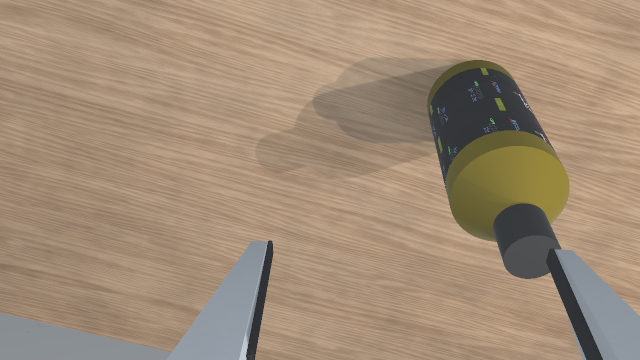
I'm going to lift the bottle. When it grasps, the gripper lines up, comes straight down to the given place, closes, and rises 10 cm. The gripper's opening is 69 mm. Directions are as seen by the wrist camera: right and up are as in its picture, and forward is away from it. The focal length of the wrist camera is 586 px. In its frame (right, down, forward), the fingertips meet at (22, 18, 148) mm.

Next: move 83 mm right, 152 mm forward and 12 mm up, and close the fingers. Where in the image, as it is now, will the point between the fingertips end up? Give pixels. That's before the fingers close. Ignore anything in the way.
(526, 191)

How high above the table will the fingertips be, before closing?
146 mm

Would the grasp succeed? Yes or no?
No

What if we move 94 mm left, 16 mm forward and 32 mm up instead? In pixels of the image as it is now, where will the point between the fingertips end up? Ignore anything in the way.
(63, 129)

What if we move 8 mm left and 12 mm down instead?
(378, 297)

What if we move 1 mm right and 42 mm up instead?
(411, 84)

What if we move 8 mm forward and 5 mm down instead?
(404, 267)

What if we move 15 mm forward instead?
(400, 244)

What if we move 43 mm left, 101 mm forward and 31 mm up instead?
(272, 149)
